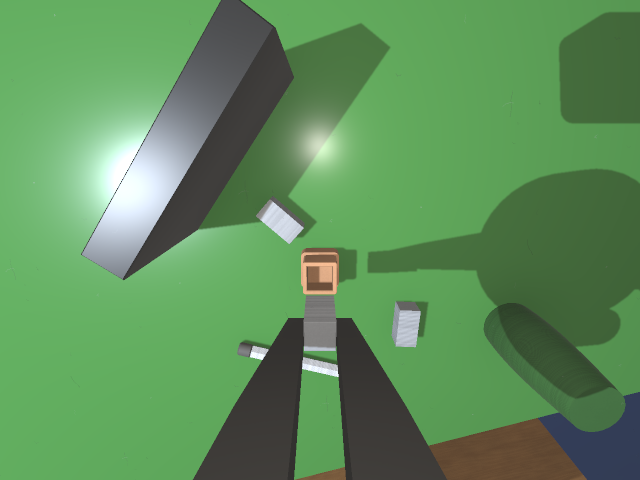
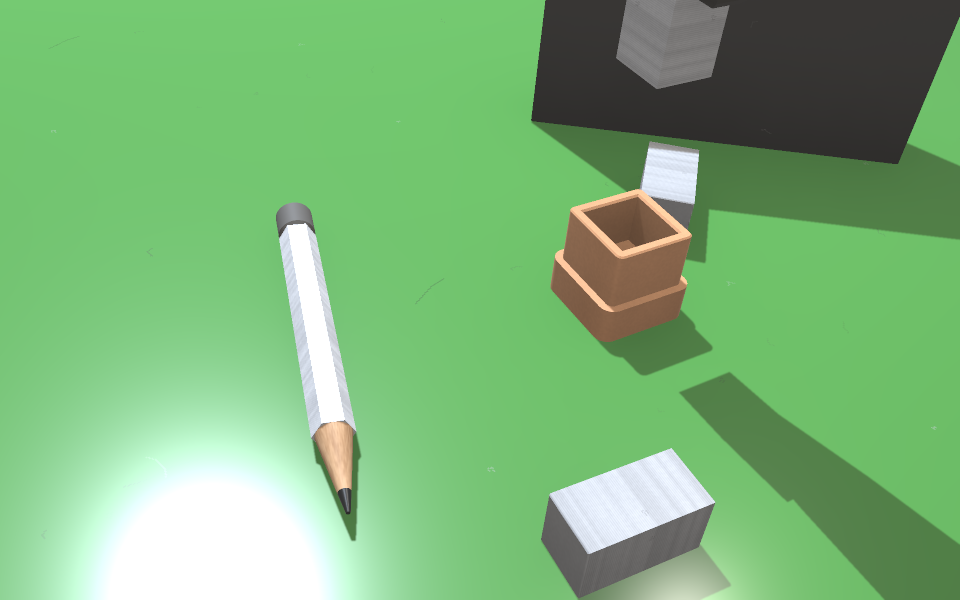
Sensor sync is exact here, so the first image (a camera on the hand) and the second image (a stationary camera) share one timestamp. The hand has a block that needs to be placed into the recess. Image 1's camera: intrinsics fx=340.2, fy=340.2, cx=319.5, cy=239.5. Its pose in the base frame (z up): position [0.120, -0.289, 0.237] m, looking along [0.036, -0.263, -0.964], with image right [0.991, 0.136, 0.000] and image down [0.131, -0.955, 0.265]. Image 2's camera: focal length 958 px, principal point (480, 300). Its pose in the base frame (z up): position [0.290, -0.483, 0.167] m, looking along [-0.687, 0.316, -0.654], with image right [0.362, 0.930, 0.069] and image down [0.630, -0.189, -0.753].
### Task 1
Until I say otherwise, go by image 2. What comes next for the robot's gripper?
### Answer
It's lined up and straight, so slide it straight in.
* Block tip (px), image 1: (319, 307)
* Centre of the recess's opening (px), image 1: (319, 278)
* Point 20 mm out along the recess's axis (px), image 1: (319, 291)
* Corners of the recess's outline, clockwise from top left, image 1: (306, 266), (333, 266), (332, 290), (307, 290)
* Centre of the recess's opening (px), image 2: (630, 221)
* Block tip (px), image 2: (663, 68)
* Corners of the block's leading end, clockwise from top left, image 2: (615, 59), (669, 48), (711, 77), (656, 89)
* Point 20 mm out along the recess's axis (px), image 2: (645, 151)
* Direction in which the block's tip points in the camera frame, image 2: [-0.07, 0.75, 0.65]
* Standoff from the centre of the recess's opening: 40.9 mm
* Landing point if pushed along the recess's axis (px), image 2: (630, 221)
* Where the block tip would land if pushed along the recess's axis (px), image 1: (319, 278)

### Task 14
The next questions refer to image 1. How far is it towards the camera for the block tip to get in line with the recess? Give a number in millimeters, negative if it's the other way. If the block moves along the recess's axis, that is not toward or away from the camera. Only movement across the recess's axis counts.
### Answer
0.1
